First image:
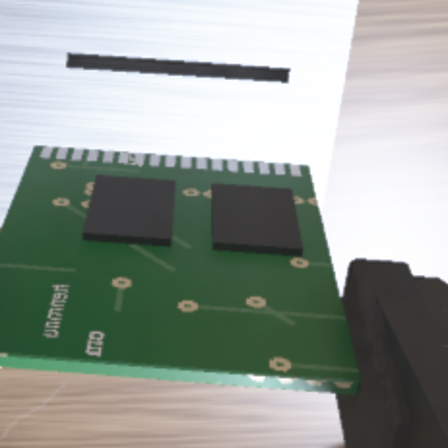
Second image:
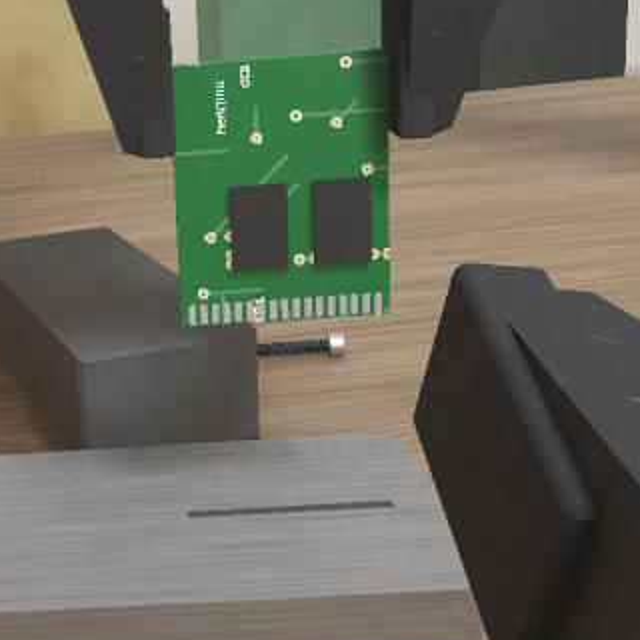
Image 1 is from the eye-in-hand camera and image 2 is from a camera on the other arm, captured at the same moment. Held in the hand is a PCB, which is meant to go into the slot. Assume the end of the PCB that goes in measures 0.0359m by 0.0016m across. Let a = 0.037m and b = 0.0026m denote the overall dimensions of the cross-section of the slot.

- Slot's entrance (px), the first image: (177, 68)
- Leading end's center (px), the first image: (171, 159)
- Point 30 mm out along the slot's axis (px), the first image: (172, 138)
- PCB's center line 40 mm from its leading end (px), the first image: (157, 334)
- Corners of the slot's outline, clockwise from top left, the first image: (66, 52), (290, 67), (288, 83), (66, 68)
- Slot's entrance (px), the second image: (289, 509)
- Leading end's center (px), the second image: (284, 319)
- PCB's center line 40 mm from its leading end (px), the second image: (278, 92)
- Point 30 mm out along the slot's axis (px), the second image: (285, 354)
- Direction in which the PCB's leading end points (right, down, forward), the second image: [0.09, 0.96, 0.27]
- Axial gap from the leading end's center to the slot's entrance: 37 mm
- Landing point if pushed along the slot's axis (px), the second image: (289, 509)
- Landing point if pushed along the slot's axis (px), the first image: (177, 69)
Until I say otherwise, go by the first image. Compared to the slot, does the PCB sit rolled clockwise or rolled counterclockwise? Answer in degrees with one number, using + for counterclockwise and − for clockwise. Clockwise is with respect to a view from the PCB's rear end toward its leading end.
0
